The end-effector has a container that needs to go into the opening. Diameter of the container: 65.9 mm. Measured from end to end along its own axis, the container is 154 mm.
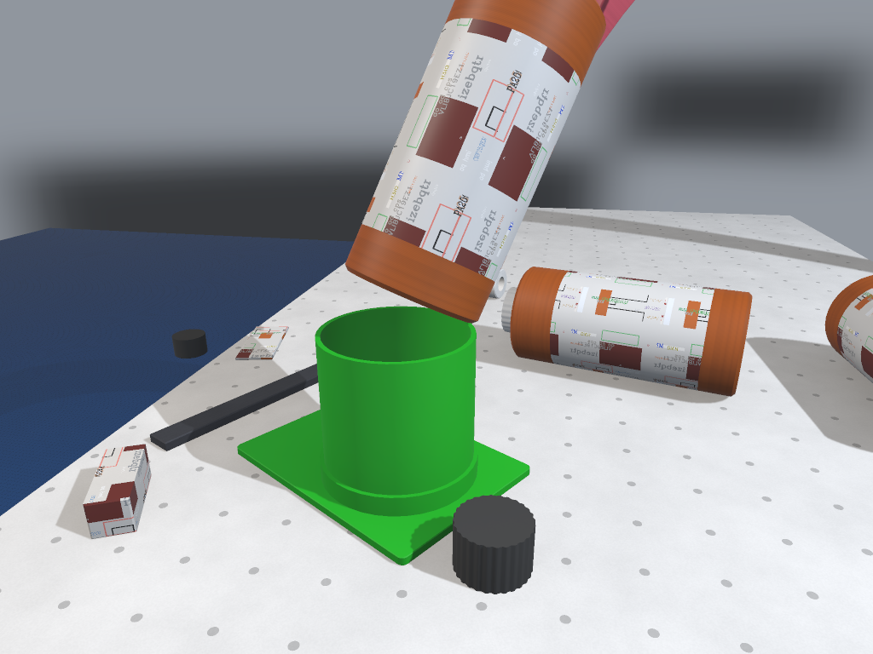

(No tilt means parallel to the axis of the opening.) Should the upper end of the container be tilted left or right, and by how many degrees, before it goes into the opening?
Left, 24 degrees
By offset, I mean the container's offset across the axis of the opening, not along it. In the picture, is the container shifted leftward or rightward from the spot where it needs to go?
It's shifted rightward.
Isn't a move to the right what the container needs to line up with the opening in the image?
No
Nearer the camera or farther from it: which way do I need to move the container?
Nearer the camera.
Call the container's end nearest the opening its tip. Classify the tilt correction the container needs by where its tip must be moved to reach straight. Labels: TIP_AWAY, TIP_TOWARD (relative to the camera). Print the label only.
TIP_AWAY
